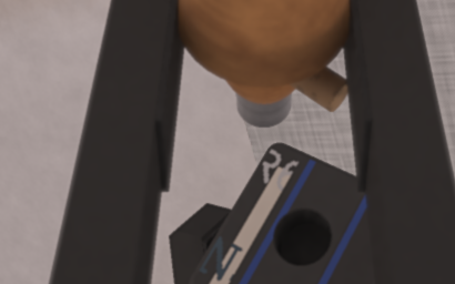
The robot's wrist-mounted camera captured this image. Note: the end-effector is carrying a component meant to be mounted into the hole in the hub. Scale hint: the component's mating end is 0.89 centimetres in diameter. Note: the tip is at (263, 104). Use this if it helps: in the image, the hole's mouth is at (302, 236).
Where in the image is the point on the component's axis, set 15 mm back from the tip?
(263, 54)
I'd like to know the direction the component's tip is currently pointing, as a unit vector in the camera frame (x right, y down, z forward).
[-0.01, 0.63, 0.77]
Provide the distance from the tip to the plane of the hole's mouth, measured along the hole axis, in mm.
27.8
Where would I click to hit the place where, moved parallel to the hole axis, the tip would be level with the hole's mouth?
(290, 176)
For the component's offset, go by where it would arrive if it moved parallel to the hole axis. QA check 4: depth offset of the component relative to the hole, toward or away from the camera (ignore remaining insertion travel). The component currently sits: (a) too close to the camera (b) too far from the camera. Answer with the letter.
b
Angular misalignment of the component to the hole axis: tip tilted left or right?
Left
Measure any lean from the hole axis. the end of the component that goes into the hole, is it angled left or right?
left
